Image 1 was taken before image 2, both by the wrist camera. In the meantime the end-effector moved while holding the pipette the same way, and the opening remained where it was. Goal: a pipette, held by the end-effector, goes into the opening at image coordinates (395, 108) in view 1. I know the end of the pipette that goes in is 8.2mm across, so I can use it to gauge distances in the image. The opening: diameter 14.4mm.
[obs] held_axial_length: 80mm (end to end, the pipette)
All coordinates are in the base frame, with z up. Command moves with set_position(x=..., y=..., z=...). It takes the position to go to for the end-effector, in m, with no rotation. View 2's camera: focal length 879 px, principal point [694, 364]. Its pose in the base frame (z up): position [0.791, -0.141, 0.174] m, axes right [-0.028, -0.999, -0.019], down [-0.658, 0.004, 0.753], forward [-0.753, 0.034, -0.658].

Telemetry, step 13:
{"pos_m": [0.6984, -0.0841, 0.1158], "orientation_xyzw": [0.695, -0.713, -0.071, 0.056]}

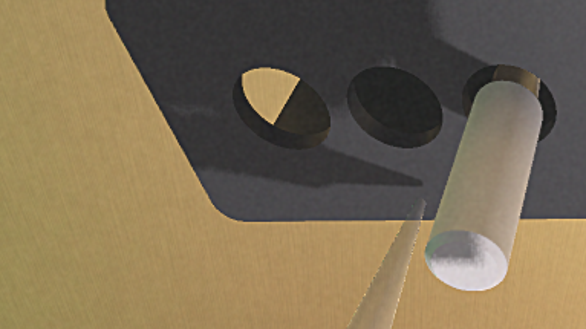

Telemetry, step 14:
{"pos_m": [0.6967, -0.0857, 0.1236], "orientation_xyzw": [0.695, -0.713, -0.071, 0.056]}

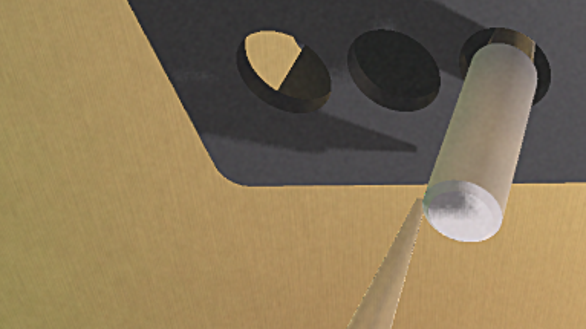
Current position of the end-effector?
[0.6967, -0.0857, 0.1236]

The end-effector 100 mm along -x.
set_position(x=0.5967, y=-0.0857, z=0.1236)
